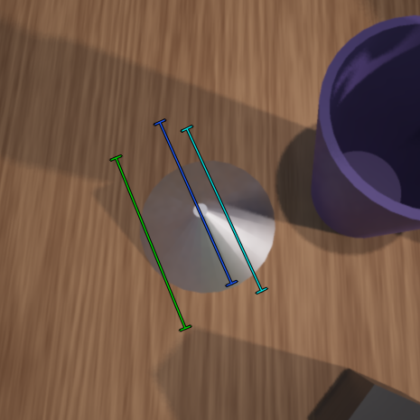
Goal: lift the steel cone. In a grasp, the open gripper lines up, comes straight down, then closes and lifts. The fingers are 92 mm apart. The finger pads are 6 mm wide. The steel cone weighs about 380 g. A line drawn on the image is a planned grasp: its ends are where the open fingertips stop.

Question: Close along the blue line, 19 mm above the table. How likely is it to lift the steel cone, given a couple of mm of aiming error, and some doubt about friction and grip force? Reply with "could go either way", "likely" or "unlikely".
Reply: unlikely
